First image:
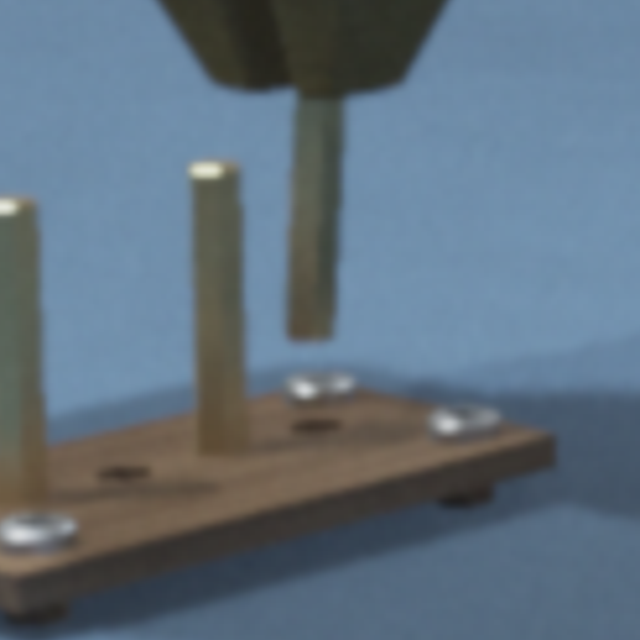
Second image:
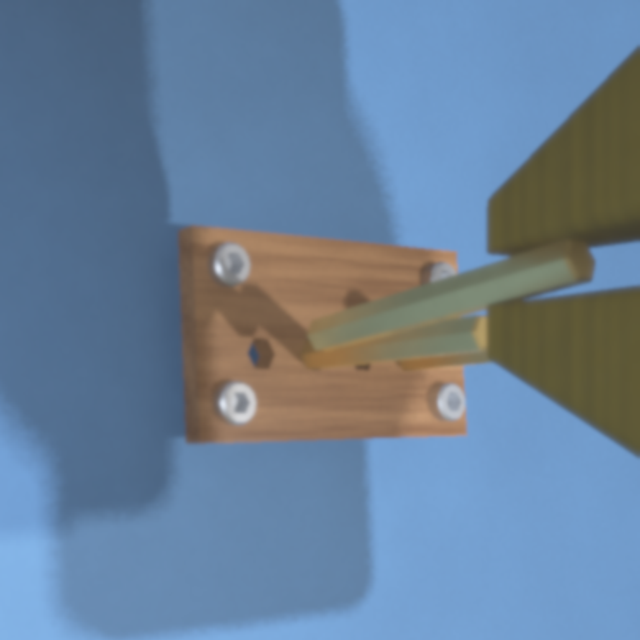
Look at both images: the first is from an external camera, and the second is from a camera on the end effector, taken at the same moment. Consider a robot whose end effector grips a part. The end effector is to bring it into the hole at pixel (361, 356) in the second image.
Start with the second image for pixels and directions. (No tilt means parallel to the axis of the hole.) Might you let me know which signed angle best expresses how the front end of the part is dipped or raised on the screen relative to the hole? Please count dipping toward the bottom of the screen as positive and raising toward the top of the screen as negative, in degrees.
+6°

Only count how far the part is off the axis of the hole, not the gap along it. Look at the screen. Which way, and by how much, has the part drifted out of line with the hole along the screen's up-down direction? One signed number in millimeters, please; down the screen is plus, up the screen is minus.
-3.7 mm

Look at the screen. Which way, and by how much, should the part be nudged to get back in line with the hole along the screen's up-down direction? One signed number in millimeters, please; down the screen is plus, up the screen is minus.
+3.7 mm

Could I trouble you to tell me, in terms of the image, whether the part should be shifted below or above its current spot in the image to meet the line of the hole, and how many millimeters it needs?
Below, 3.7 mm

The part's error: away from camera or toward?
Toward the camera.
